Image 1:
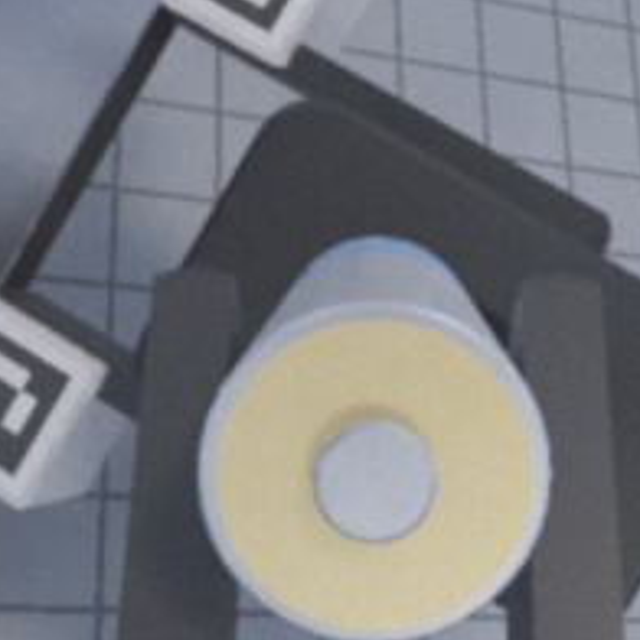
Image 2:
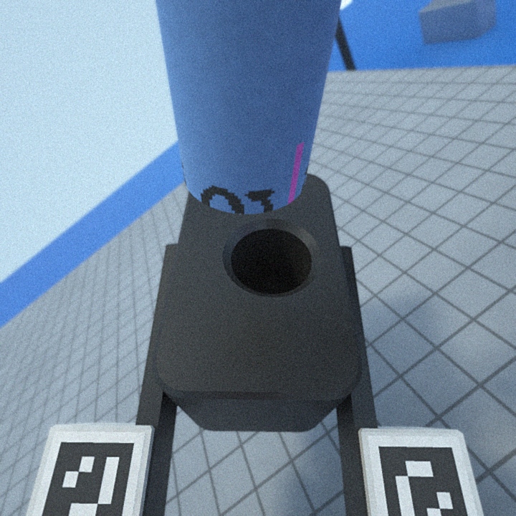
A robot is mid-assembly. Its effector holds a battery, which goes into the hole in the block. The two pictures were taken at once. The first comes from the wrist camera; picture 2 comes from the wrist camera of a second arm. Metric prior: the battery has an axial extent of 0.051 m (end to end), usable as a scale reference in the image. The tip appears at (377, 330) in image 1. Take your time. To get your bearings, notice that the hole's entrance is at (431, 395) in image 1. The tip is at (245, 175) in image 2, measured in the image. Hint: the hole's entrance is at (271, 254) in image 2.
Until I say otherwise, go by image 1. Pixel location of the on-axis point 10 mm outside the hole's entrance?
(432, 406)
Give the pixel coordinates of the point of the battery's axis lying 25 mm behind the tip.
(376, 381)
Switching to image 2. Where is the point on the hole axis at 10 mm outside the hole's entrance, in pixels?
(274, 219)
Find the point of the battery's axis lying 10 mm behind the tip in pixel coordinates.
(247, 86)
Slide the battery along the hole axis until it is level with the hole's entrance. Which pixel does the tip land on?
(248, 286)
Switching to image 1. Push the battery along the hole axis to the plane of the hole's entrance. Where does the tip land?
(386, 316)
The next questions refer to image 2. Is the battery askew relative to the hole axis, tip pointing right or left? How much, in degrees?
2 degrees left
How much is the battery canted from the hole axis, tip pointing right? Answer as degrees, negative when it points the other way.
-2
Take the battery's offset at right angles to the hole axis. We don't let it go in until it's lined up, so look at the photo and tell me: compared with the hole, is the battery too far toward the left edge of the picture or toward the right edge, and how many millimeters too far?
Toward the left edge, 4 mm
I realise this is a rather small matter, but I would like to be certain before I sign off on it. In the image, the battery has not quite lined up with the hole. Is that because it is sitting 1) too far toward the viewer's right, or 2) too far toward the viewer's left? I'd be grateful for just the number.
2
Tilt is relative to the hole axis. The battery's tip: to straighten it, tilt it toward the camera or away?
Away, by 3°.
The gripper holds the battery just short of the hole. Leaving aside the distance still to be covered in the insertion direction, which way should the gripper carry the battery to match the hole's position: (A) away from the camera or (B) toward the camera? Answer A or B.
A
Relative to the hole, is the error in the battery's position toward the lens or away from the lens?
Toward the lens
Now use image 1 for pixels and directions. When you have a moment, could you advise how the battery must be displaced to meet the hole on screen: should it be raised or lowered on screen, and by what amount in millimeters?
Lowered, 8 mm
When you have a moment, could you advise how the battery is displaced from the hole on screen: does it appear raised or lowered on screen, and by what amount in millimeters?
Raised, 8 mm
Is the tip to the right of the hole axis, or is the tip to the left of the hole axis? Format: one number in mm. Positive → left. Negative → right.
4
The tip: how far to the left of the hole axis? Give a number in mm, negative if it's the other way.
4
